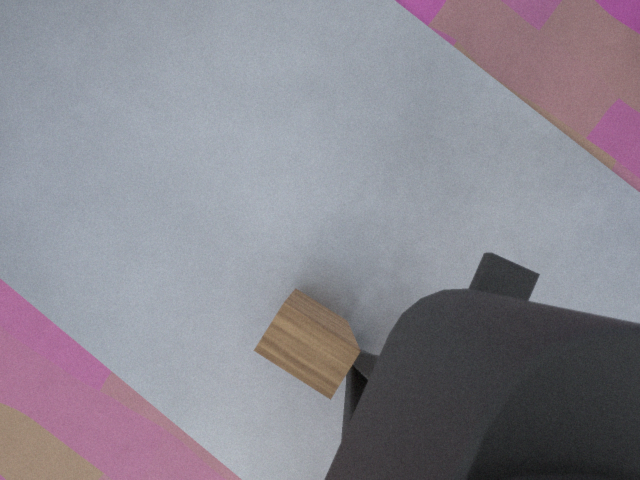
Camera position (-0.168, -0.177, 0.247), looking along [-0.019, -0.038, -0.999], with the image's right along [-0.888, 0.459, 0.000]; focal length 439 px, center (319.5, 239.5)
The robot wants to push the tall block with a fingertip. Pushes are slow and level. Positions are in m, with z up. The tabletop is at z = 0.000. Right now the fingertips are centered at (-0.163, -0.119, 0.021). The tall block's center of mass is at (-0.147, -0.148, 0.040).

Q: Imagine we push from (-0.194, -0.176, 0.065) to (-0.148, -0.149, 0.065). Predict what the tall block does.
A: It starts to tip over.

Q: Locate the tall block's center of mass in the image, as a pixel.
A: (309, 332)
